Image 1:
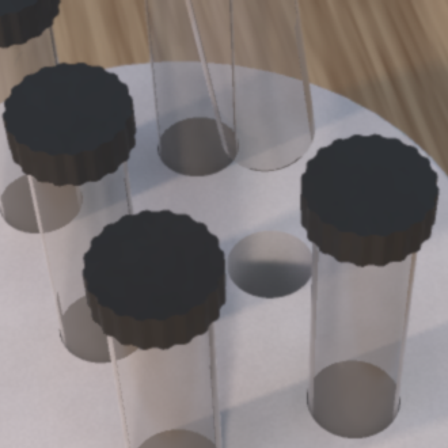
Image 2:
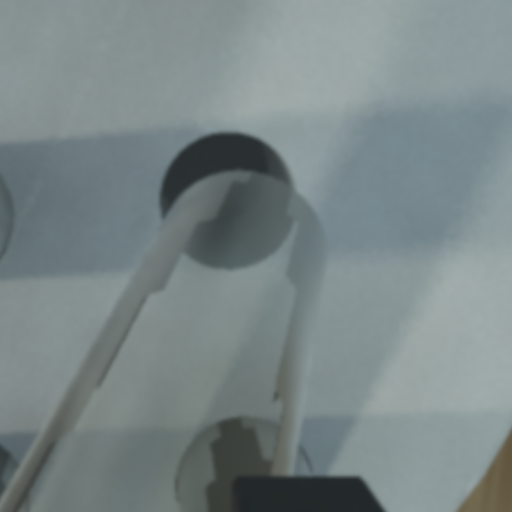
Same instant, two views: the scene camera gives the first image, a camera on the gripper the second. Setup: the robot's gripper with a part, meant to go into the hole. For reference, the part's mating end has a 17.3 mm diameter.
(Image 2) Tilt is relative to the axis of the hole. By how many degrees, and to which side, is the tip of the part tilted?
10° to the right

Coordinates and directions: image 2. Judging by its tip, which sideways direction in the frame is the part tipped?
Right

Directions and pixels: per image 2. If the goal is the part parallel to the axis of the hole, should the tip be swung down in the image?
yes

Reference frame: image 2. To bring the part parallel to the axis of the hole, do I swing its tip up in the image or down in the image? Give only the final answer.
down

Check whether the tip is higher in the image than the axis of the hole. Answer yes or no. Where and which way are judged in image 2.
no

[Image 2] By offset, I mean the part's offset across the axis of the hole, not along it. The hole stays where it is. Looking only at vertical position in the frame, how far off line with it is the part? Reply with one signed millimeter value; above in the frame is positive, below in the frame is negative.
-0.9 mm
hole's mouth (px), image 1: (270, 263)
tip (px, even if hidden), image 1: (268, 133)
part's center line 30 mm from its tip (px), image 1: (248, 35)
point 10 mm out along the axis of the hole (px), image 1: (270, 232)
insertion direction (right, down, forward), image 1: [0.03, 0.59, 0.80]
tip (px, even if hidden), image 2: (243, 250)
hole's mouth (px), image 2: (228, 200)
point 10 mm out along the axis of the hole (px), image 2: (233, 209)
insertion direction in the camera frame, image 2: [0.00, 0.00, 1.00]
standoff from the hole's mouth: 39.1 mm
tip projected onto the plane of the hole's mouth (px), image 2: (224, 207)
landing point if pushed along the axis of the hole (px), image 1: (269, 267)

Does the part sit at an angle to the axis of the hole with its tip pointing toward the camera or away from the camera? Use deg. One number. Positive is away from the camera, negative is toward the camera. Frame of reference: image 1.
+12

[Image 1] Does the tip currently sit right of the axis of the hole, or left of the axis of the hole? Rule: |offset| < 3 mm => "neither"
neither

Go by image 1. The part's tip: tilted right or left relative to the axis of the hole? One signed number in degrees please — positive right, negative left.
+6

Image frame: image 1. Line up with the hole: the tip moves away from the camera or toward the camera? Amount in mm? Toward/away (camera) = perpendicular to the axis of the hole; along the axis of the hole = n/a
away, 1.0 mm

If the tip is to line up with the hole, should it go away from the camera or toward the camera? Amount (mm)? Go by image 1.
away, 1.0 mm
